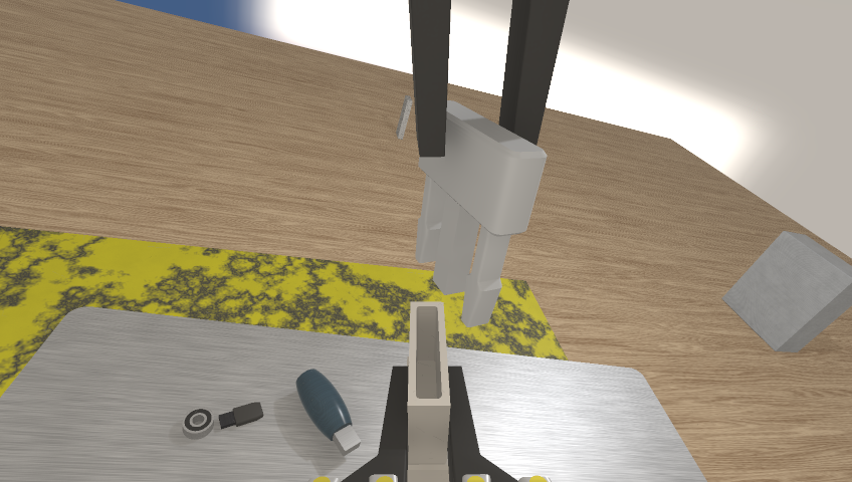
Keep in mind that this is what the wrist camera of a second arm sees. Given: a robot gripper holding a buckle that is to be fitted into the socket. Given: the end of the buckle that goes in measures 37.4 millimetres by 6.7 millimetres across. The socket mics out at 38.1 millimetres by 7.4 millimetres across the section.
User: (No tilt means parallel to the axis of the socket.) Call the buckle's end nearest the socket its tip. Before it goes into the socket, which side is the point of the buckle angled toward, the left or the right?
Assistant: It's angled toward the left.
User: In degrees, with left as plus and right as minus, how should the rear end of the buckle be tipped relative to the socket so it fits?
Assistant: +6°
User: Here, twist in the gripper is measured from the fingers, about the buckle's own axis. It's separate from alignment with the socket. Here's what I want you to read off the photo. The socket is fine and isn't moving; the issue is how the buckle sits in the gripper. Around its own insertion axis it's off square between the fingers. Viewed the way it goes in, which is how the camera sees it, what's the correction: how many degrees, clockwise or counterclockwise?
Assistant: 21 degrees clockwise
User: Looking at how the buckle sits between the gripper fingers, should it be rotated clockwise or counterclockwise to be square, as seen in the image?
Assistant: Clockwise
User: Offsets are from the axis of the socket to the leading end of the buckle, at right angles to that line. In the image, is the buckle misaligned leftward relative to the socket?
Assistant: No
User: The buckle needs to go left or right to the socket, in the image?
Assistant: Left
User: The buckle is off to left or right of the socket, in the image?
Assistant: Right
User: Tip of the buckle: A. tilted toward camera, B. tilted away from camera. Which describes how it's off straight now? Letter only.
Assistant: A
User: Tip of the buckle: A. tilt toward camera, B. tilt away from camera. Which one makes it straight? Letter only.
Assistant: B
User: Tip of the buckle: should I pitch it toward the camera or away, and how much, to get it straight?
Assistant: Away, 4°
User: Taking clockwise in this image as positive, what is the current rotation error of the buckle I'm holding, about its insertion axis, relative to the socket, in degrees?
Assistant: -24°
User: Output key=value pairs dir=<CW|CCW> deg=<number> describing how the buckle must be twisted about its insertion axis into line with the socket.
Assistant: dir=CW deg=24
